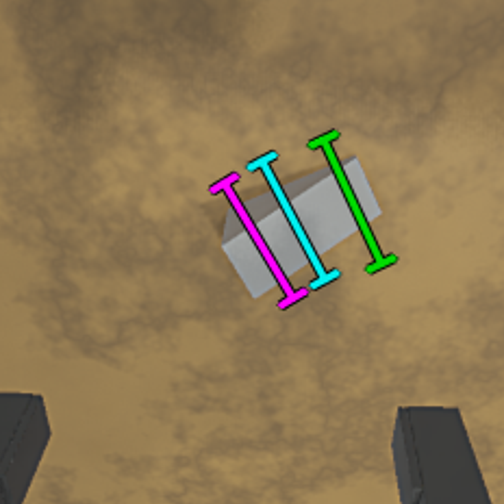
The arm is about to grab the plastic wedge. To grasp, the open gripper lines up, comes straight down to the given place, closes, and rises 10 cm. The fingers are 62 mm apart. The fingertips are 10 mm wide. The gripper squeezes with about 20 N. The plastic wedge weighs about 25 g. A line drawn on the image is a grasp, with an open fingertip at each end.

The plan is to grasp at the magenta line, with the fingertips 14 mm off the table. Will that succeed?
Yes.
